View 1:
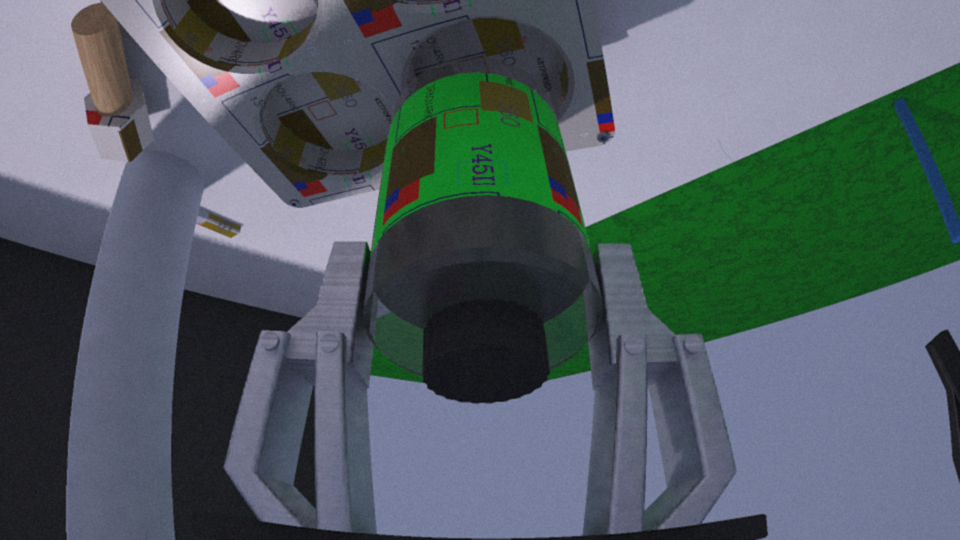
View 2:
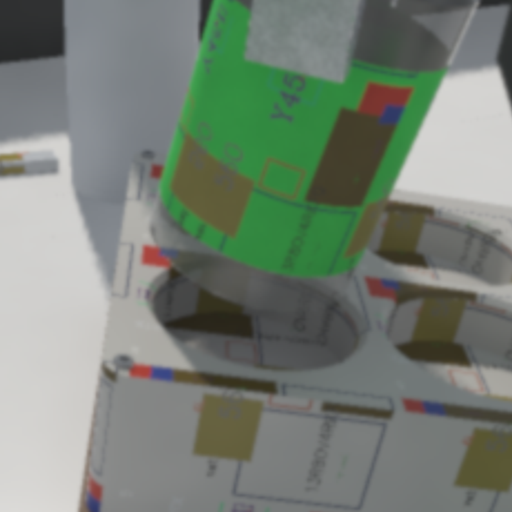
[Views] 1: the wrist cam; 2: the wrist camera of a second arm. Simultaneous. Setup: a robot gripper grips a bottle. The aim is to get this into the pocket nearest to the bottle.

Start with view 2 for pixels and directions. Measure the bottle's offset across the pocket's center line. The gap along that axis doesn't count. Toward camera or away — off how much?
6 mm away from the camera.

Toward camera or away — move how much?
6 mm toward the camera.

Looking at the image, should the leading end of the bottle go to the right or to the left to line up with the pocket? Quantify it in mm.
6 mm right

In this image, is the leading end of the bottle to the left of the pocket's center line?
yes

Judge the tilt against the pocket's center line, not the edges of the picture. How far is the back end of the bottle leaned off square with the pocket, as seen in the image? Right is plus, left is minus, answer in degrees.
8°

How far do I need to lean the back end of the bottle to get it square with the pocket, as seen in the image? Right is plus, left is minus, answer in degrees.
-8°

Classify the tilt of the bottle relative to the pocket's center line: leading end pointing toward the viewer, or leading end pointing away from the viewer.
away

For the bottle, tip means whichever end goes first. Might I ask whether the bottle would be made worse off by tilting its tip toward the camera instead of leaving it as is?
No
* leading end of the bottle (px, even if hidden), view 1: (473, 127)
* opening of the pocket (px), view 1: (487, 89)
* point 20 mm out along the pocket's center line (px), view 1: (488, 125)
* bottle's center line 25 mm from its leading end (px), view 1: (475, 170)
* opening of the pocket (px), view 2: (257, 310)
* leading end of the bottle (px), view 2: (248, 253)
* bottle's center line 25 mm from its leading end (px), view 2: (277, 176)
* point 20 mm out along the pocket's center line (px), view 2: (270, 246)
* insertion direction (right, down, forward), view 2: [-0.16, 0.82, 0.54]
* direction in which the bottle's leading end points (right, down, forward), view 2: [-0.30, 0.75, 0.60]
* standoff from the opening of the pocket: 14 mm
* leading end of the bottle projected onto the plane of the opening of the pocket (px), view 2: (240, 296)
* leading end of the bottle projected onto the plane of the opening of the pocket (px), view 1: (474, 102)

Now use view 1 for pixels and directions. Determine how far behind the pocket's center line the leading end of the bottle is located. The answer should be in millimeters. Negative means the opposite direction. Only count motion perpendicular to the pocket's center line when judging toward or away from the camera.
+7

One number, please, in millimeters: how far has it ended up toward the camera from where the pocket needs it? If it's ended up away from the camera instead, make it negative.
-7 mm
